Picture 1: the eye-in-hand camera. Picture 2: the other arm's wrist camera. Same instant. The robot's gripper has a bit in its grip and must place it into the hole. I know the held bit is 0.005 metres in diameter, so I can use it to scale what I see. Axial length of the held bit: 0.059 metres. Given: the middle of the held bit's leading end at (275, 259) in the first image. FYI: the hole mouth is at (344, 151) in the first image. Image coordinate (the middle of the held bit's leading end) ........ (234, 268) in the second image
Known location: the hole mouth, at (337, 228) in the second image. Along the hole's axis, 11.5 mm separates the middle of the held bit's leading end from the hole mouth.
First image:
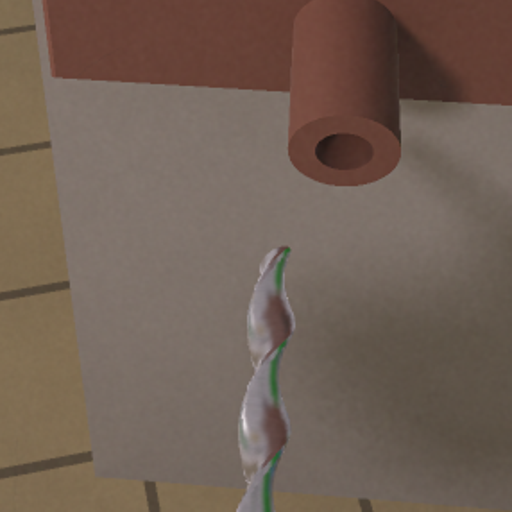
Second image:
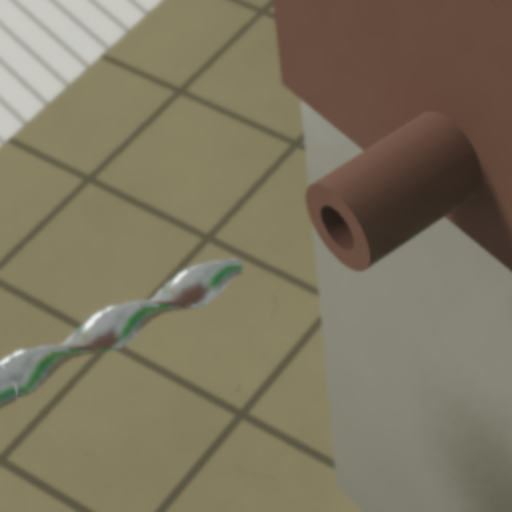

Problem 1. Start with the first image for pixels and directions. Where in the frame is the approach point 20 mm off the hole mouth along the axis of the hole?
(343, 309)

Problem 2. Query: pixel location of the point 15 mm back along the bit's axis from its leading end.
(268, 373)

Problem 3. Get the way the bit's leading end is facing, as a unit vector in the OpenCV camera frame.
[0.09, -0.57, 0.82]

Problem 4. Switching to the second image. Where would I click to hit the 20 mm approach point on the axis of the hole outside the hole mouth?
(209, 312)

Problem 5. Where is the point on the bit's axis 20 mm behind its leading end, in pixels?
(100, 334)

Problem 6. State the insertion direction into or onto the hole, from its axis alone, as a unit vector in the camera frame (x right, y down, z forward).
[0.76, -0.55, 0.35]

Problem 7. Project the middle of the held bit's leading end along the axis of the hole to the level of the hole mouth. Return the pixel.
(304, 223)

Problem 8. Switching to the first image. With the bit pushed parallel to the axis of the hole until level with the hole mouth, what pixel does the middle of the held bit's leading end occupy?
(279, 174)

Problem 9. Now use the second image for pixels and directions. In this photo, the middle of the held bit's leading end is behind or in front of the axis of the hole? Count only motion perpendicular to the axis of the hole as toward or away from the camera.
behind

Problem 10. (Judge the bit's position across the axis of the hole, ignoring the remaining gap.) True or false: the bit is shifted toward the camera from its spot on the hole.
False

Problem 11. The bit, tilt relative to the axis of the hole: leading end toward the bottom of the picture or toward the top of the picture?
down

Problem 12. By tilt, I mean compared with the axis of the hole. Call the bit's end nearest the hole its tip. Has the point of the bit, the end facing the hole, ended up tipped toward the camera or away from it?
Away from it

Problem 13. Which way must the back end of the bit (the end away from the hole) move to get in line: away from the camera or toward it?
Away from the camera

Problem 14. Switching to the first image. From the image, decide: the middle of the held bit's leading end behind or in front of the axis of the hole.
behind
